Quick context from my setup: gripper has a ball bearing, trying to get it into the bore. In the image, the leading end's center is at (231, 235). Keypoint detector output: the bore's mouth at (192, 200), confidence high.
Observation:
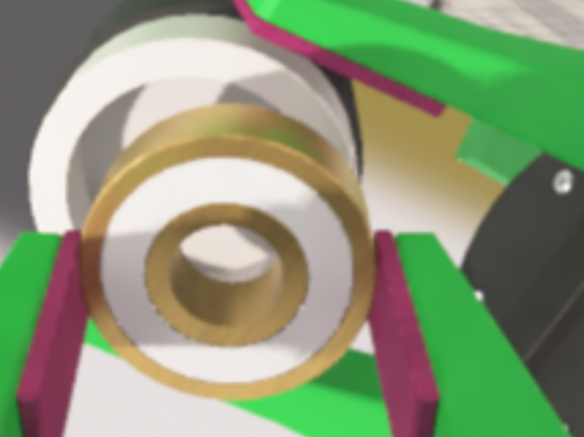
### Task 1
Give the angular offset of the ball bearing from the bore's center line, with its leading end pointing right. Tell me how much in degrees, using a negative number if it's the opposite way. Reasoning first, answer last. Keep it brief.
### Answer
Leading end at (231, 235)
10 mm back along its center line: (227, 268)
If it were straight, that would be at (226, 270)
The difference has a component of 0.1 px right
At about 7.75 px/mm, that's 0.1 / 7.75 = 0.0 mm
Its tail end leans asin(0.0 / 10) = 0° that way
Answer: 0

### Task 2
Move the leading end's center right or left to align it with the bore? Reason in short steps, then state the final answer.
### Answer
Leading end at (231, 235), bore at (192, 200)
Gap along the axis ≈ 10.4 mm
Pushed straight in, it lands at (235, 203)
Its miss has a component of 43.6 px right
Scale that way ≈ 6.76 px/mm
Offset = 43.6 / 6.76 = 6.4 mm
Answer: Left

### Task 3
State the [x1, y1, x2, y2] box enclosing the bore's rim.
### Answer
[64, 77, 321, 310]

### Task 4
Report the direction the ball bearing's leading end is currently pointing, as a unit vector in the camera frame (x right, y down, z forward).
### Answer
[0.06, -0.30, 0.95]
